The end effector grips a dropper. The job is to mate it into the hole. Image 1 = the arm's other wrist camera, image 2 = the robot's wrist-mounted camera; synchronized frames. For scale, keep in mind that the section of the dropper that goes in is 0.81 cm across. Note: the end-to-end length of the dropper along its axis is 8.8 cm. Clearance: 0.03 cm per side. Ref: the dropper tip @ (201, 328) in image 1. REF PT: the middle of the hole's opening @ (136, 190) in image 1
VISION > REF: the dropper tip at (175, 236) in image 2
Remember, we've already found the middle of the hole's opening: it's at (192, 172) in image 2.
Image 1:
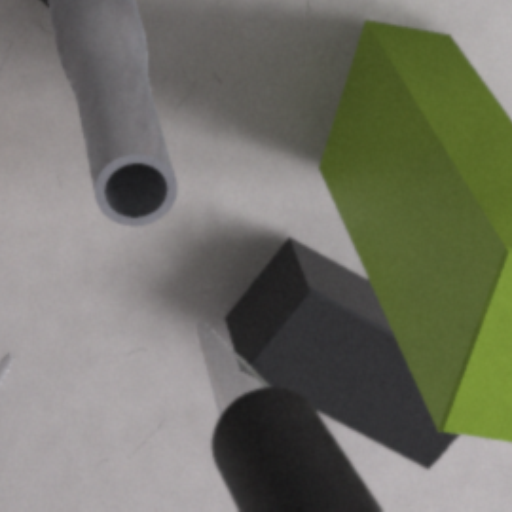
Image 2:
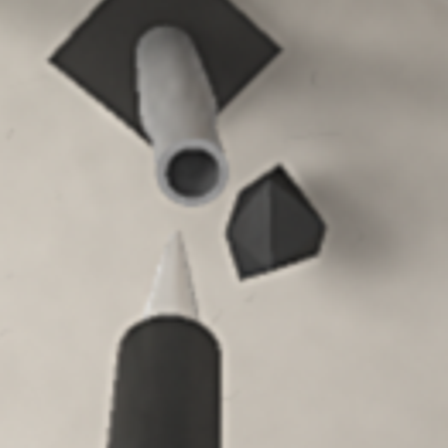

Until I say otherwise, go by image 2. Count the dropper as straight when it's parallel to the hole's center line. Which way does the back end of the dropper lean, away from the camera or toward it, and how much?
Away from the camera, 11 degrees.

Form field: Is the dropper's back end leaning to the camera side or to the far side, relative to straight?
The back end leans 11° to the far side.

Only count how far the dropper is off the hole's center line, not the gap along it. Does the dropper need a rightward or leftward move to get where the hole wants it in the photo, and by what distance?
Rightward, 3.9 mm

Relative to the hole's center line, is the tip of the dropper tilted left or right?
Right

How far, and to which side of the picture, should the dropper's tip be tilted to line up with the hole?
6° to the left
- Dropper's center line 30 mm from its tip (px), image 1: (280, 463)
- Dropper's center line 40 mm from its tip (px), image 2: (165, 440)
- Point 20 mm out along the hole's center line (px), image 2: (201, 211)
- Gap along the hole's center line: 30.0 mm
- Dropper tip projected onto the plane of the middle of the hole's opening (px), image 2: (167, 174)
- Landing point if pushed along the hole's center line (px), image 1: (164, 190)
